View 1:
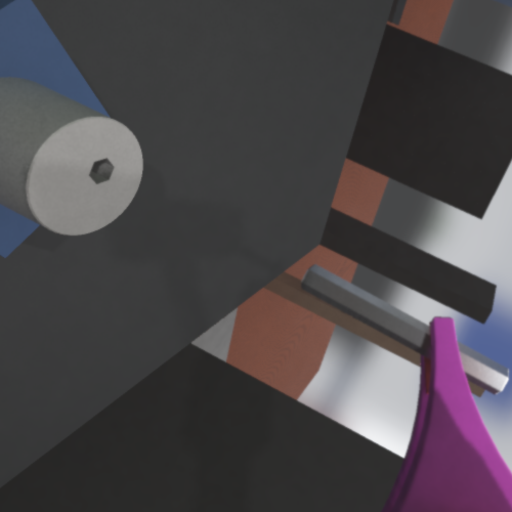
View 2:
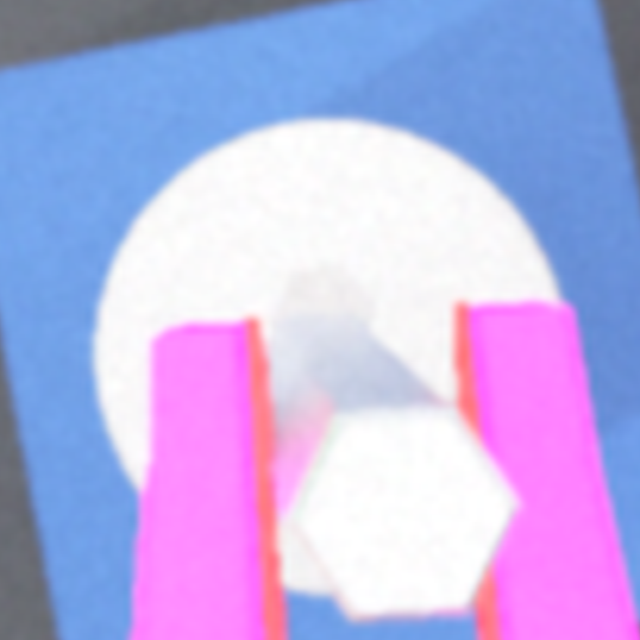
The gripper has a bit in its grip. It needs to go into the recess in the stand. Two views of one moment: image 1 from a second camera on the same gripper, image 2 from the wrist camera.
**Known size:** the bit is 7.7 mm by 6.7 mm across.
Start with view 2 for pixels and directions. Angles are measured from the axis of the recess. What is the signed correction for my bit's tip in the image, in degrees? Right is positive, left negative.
3°

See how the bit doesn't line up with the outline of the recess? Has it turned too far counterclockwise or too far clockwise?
clockwise

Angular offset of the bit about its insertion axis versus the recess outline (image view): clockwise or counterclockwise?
clockwise
